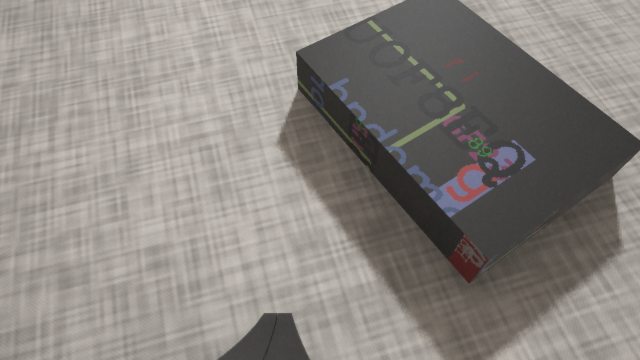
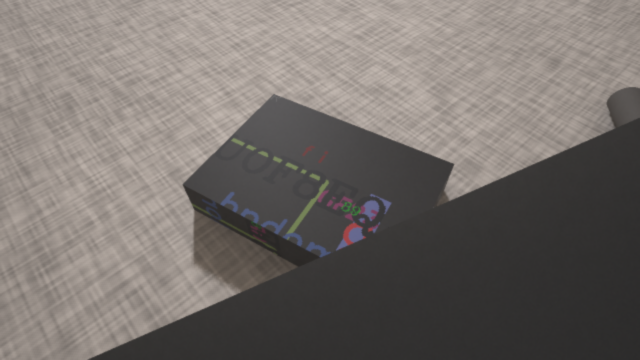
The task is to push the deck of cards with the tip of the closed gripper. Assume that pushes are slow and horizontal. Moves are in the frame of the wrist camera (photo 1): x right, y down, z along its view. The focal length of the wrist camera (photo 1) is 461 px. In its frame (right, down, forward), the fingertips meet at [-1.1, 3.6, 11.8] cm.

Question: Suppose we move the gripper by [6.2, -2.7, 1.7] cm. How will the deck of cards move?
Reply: It slides, and turns counterclockwise by about 15° (seen from above).
